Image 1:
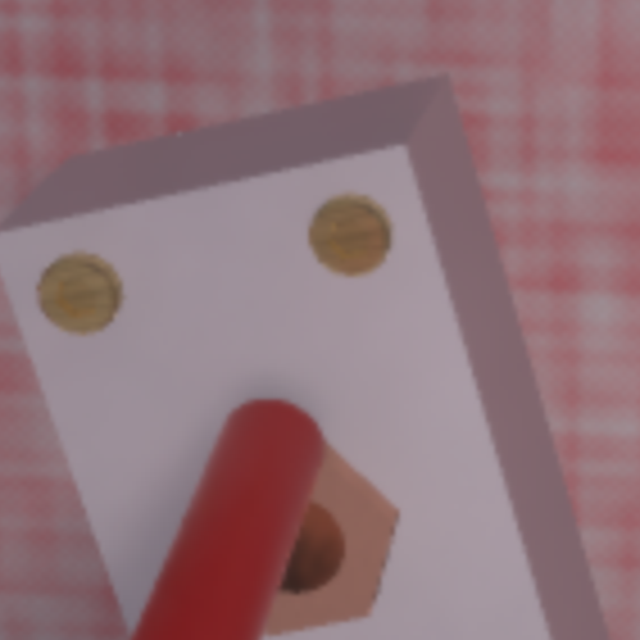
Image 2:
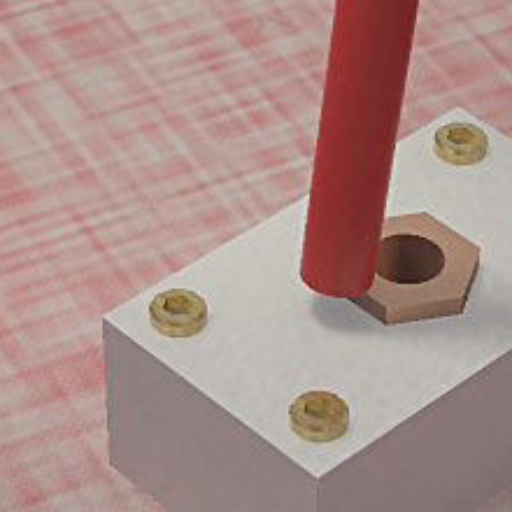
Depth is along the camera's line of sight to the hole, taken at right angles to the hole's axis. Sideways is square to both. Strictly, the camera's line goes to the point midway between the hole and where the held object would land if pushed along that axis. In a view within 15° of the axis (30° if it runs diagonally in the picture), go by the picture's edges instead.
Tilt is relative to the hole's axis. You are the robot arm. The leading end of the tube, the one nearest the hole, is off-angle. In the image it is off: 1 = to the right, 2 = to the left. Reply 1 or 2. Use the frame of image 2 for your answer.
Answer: 2
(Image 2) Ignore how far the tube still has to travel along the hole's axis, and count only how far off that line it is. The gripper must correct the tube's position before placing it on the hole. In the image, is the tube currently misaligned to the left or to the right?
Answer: To the left
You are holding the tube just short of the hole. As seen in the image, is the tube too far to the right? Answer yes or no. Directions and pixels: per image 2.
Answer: No
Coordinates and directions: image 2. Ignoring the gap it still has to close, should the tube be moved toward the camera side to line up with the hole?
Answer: No
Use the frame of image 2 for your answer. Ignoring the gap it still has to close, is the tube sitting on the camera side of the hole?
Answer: Yes
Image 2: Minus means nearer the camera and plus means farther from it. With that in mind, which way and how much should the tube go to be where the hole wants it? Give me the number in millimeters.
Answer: +5.2 mm
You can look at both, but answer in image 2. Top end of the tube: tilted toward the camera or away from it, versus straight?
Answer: Away
